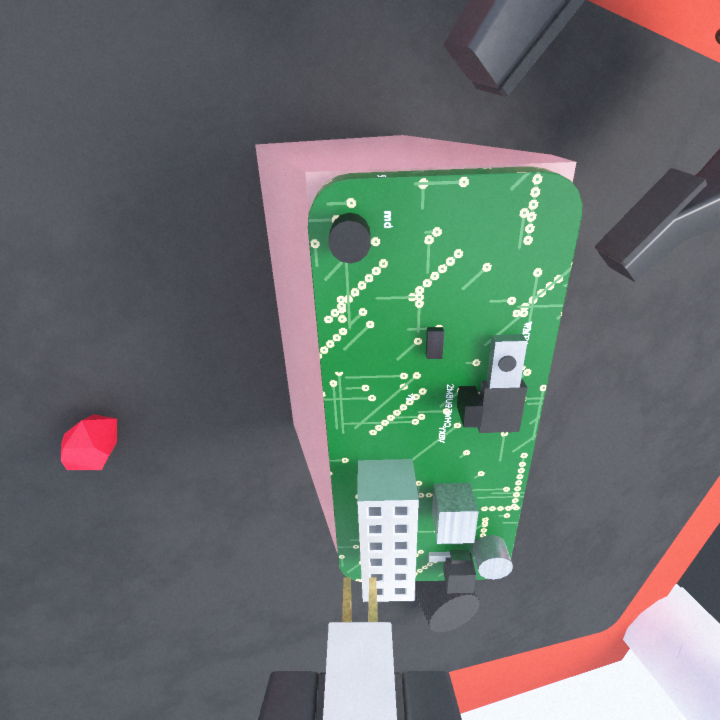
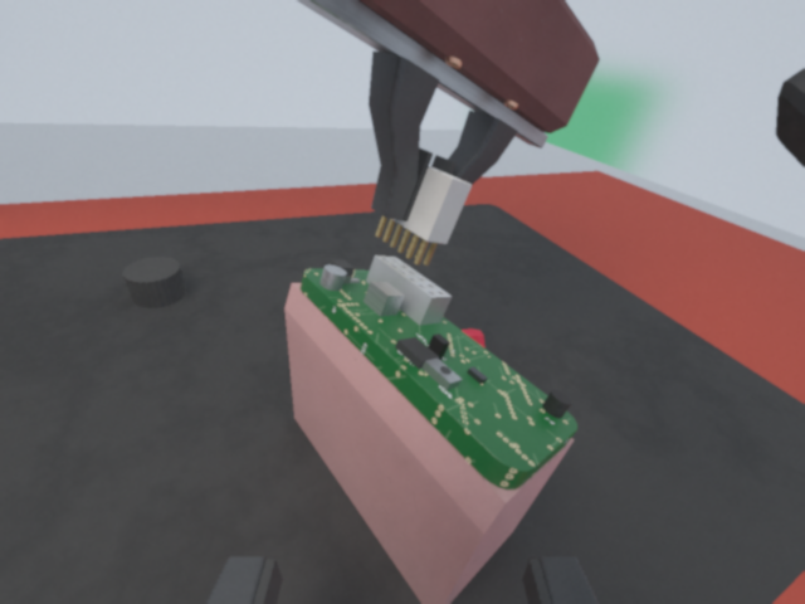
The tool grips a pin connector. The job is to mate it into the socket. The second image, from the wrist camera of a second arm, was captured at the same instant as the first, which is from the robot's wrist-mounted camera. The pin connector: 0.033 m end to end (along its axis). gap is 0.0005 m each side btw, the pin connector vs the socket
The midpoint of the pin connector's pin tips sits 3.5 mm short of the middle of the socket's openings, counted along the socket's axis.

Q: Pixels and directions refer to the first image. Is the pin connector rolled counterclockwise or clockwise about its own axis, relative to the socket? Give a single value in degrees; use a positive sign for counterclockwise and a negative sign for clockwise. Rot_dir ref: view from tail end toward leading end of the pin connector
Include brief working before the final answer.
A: Across its leading end, its midline runs from [344, 615] to [375, 615]
Matched to the socket, that would run from [344, 616] to [375, 615]
So it's rolled about 2° clockwise
Answer: -2

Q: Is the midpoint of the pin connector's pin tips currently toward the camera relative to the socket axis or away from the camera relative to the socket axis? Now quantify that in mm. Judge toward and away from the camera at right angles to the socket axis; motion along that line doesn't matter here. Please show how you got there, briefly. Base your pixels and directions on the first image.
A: The first image: leading end at [360, 615], socket at [388, 555]
The second image: leading end at [400, 249], socket at [412, 275]
Let g be the gap along the axis, d the offset away from the first image's camera, and s the offset to the right in the first image
s ≈ -6.3 mm
In the first image it looks 11.8 mm out along the axis: 0.81 g + 0.59 d + 0.02 s = 11.8
In the second image it looks -8.1 mm across the axis (right is positive): -0.78 d - 0.62 s = -8.1
Solving: g = 3.5 mm, d = 15.4 mm
Answer: 15.4 mm away

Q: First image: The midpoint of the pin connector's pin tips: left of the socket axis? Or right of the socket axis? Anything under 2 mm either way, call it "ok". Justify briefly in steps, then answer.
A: Leading end at [360, 615], socket at [388, 555]
Gap along the axis ≈ 3.5 mm
Pushed straight in, it lands at [360, 600]
Its miss has a component of 29.6 px left
Scale that way ≈ 4.66 px/mm
Offset = 29.6 / 4.66 = 6.4 mm
Answer: left
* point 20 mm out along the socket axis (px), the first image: [394, 659]
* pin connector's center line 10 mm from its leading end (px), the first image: [360, 666]
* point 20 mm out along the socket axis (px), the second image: [432, 224]
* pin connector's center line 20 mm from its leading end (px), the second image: [419, 202]
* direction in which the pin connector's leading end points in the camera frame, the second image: [-0.35, 0.86, 0.37]
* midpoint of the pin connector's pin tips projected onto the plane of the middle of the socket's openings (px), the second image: [397, 257]
